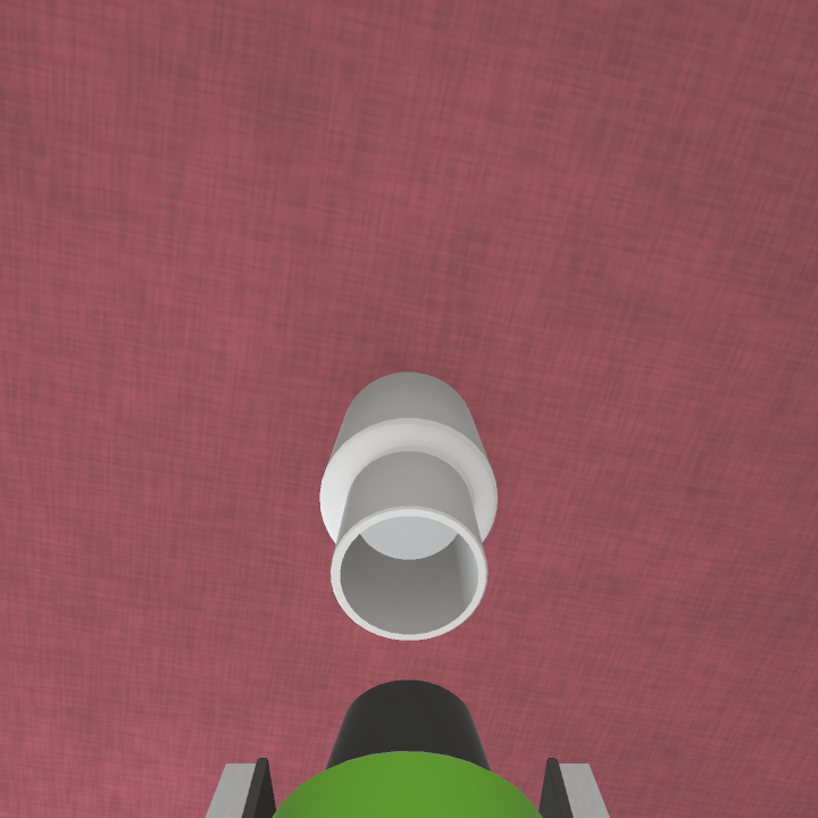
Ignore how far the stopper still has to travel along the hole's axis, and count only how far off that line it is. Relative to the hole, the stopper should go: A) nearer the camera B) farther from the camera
A

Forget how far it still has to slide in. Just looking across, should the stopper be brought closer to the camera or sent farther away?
closer
